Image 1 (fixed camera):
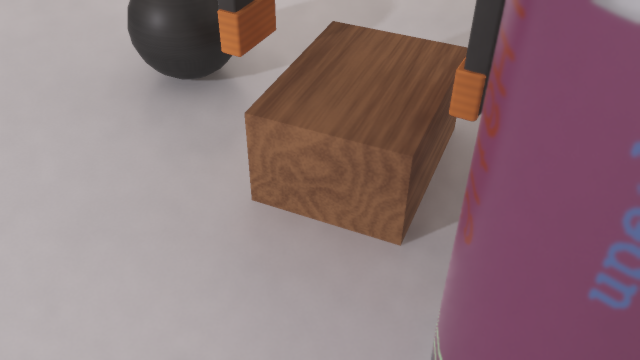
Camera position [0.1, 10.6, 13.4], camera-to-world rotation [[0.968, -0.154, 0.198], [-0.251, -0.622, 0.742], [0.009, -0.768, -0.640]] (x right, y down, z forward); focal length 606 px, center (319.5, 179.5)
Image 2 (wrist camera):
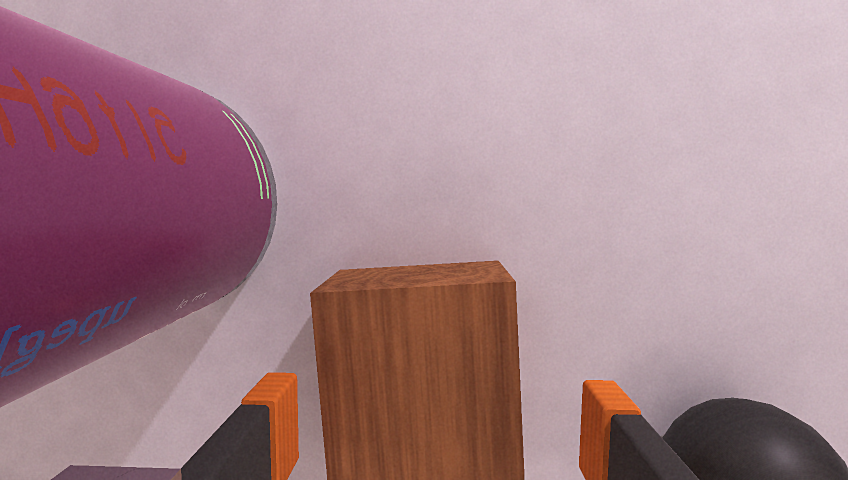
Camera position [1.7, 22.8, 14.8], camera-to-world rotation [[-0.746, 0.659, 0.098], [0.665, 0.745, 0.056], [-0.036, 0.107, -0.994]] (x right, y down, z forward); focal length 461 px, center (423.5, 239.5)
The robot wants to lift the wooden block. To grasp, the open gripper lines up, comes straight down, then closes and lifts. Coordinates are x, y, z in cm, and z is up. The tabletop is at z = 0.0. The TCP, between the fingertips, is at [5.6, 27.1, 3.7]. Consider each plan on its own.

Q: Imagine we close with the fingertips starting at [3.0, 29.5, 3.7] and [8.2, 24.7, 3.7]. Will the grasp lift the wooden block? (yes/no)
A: no

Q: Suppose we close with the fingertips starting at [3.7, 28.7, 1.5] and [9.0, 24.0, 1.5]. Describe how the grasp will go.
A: It's held firmly, and lifts cleanly.

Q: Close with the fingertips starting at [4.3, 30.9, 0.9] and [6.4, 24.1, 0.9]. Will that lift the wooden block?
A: No.

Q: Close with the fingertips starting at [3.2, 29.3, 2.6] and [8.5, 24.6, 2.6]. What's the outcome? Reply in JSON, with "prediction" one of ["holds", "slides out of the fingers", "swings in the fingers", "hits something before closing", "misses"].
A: {"prediction": "holds"}

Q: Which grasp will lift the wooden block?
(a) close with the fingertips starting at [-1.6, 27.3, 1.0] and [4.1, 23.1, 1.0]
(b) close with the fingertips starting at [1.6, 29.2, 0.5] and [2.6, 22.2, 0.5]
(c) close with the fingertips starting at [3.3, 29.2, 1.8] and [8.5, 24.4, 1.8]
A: (c)

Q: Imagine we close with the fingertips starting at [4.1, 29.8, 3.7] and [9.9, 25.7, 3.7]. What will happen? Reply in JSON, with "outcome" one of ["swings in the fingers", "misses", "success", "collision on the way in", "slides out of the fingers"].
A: {"outcome": "misses"}

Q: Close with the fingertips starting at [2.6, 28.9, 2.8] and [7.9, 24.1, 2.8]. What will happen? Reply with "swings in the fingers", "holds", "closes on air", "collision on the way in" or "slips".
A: holds

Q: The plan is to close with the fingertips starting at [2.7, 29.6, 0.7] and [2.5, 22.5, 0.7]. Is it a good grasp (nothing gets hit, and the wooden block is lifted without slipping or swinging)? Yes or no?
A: No

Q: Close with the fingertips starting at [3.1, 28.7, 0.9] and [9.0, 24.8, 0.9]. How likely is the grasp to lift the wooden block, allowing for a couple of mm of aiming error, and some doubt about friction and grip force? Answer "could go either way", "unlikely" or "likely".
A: likely

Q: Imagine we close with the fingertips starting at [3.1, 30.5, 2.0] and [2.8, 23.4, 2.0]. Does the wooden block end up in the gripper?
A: No

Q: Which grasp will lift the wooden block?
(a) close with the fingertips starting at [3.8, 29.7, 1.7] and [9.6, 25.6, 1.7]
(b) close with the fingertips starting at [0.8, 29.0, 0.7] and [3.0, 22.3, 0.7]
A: (a)
